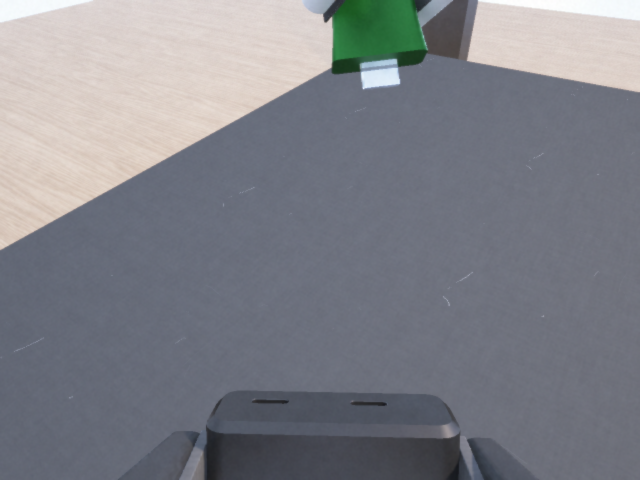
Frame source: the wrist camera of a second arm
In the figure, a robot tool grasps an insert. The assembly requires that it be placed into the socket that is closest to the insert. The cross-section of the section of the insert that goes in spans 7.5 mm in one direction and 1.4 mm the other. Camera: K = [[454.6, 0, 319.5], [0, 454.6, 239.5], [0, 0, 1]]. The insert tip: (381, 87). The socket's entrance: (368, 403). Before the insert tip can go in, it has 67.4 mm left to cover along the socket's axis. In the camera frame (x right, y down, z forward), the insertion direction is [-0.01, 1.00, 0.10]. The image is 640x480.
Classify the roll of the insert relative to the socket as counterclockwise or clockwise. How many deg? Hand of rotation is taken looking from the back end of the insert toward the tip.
counterclockwise, 1°

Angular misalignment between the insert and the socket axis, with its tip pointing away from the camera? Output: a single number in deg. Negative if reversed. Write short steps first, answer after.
If it were straight, the insert would be seen about 103° from end-on
It's seen about 108° from end-on
Its back end leans 108 - 103 = 5° away from the camera, so its tip points towards the camera
=> -5

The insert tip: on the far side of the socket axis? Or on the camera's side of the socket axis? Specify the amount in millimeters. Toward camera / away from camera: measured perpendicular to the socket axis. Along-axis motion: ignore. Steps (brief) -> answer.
Tip at (381, 87), socket at (368, 403)
Gap along the axis ≈ 67.4 mm
Pushed straight in, it lands at (375, 408)
Its miss has a component of 4.6 px towards the camera
Scale that way ≈ 2.09 px/mm
Offset = 4.6 / 2.09 = 2.2 mm
=> camera's side, 2.2 mm

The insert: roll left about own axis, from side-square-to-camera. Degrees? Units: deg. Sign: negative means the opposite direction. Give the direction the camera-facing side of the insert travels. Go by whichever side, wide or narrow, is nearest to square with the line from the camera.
-9

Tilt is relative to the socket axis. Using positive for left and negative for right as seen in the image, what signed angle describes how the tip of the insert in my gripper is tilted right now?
-8°

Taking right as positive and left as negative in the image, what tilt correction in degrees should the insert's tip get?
-8°

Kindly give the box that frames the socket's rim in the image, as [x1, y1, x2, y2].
[350, 400, 387, 405]

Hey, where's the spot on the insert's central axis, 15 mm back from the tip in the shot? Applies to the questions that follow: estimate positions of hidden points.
(372, 13)

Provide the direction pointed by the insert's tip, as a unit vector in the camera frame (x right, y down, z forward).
[0.12, 0.99, -0.01]

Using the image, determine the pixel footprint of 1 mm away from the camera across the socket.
2.0

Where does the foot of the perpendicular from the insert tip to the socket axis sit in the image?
(374, 89)
